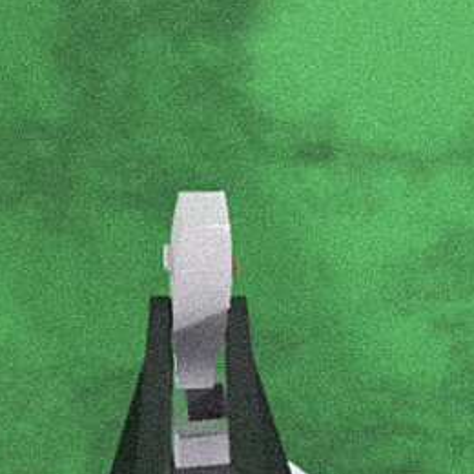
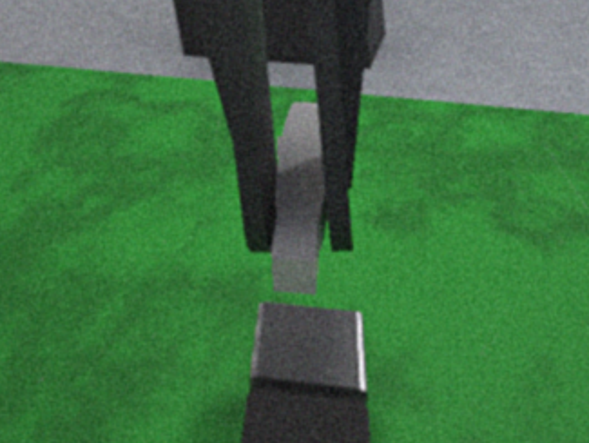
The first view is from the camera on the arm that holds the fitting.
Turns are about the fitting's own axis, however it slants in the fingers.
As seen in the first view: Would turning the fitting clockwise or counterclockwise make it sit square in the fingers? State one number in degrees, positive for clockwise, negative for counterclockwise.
+4
